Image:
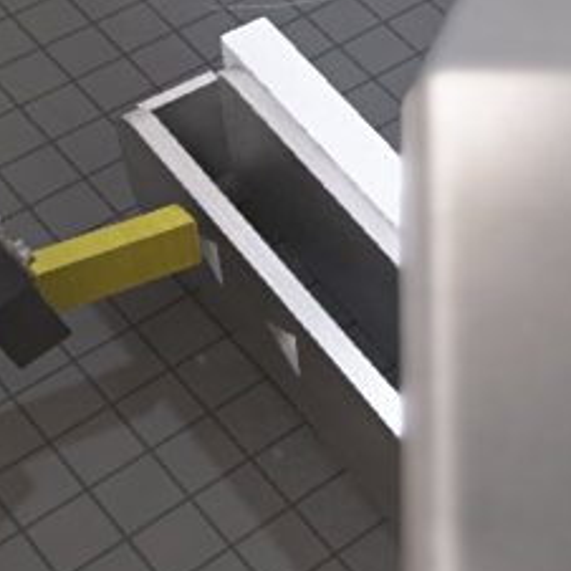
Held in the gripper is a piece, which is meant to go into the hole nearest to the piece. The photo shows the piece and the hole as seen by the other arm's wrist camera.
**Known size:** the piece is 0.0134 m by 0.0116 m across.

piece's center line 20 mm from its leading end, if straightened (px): (105, 273)
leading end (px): (193, 228)
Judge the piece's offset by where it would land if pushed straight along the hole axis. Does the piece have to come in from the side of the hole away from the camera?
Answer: No
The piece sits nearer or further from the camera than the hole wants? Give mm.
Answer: Nearer, 8.1 mm.
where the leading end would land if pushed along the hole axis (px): (203, 223)
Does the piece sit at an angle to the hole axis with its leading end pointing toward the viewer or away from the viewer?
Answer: toward
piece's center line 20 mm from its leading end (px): (97, 261)
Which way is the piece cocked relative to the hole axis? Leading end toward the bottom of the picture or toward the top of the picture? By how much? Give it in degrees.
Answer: 8 degrees down
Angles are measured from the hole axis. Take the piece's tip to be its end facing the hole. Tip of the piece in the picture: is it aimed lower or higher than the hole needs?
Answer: lower
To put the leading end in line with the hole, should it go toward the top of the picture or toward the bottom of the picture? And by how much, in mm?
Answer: 6.1 mm down
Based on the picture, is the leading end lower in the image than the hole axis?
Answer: no
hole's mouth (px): (208, 253)
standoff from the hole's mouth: 2.5 mm
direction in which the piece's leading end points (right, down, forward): [0.86, -0.35, 0.38]
